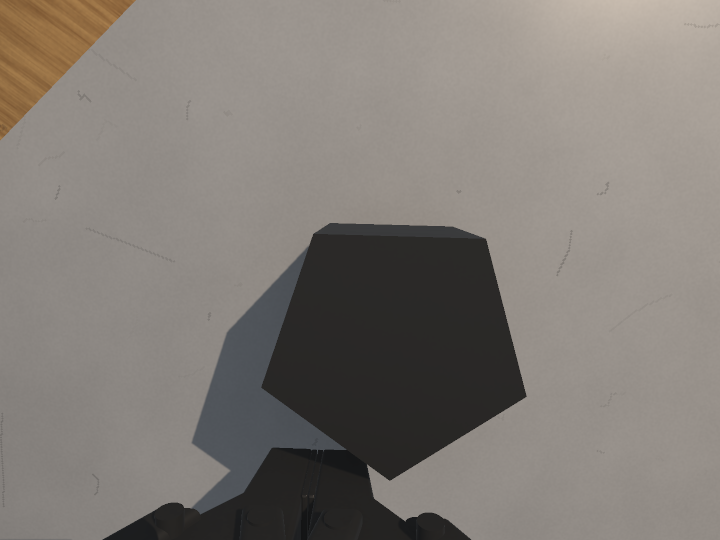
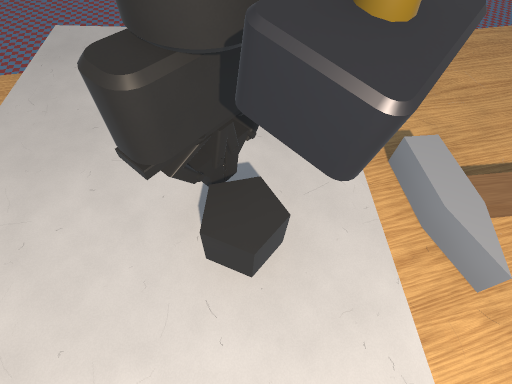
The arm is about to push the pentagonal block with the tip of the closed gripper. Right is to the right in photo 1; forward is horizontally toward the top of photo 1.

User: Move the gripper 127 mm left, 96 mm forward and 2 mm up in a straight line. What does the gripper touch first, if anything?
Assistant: The hammer
